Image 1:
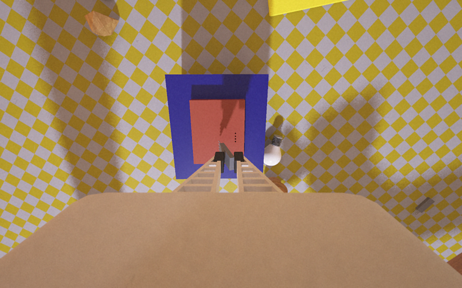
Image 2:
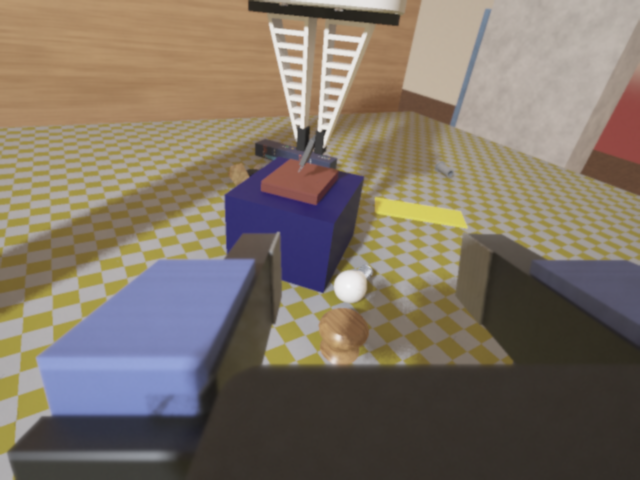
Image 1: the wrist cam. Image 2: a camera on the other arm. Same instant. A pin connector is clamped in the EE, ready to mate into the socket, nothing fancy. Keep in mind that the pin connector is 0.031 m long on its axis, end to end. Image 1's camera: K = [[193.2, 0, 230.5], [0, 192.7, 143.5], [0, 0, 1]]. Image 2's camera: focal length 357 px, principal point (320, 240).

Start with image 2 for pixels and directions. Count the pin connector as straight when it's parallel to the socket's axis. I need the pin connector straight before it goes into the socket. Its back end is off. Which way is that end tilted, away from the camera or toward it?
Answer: Toward the camera.
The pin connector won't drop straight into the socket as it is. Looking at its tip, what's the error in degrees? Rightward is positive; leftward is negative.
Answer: -16°
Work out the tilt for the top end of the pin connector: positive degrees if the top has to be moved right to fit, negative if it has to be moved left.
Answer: -16°
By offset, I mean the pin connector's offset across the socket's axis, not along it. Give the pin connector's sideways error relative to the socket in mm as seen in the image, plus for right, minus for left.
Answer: -15.3 mm
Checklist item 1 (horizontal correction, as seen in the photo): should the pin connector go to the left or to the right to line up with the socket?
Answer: Right
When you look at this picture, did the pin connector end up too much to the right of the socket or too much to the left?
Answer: left
